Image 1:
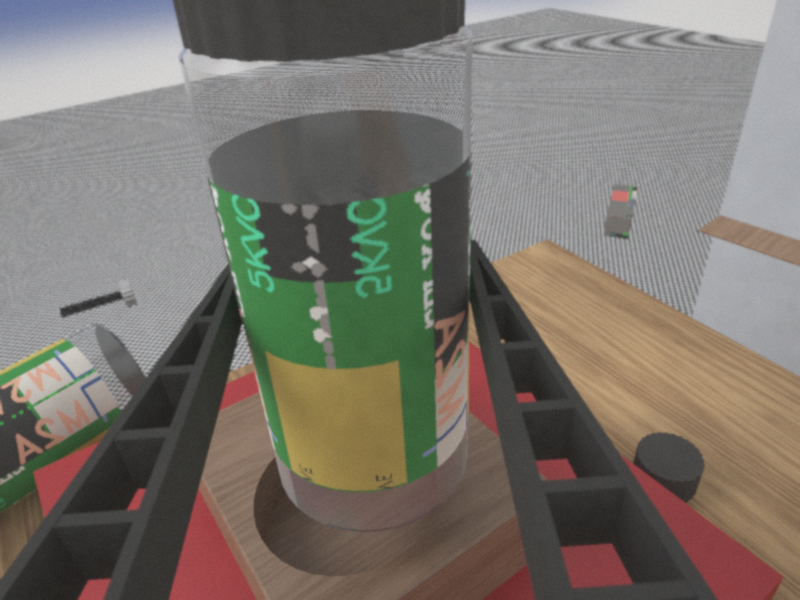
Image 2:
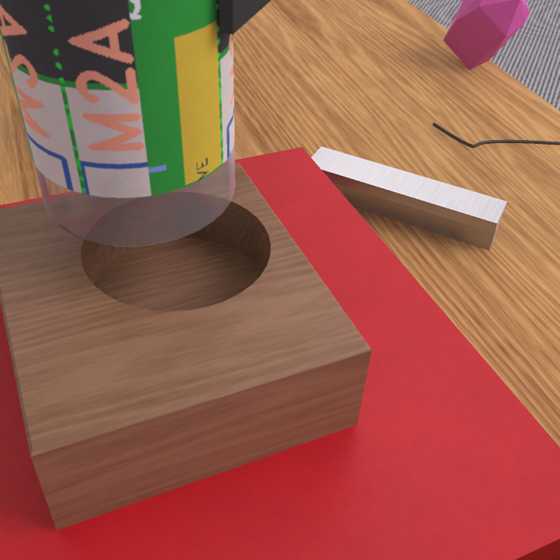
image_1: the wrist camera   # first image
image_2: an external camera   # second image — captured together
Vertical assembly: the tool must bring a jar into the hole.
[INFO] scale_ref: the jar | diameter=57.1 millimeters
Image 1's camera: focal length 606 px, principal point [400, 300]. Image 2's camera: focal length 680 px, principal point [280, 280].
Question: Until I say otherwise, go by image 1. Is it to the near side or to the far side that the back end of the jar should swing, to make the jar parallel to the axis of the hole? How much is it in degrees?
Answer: 1° to the near side

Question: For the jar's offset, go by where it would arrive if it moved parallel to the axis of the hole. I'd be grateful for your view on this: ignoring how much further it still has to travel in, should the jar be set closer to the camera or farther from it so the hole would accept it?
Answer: farther

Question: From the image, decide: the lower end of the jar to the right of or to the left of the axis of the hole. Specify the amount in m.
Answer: 0.010 m right

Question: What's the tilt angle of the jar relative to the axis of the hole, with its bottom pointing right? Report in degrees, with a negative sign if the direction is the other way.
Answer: -1
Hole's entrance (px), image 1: [345, 489]
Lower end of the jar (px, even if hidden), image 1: [373, 454]
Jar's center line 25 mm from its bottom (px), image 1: [366, 393]
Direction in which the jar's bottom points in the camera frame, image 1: [0.05, 0.83, 0.55]
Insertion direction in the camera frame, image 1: [0.06, 0.82, 0.57]
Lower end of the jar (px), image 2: [141, 190]
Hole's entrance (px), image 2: [177, 245]
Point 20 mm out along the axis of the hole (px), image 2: [173, 193]
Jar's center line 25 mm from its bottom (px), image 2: [131, 117]
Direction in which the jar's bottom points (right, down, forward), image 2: [-0.03, 0.73, 0.68]
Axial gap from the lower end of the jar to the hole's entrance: 0.018 m
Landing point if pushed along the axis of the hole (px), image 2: [146, 237]
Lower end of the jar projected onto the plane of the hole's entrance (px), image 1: [378, 492]
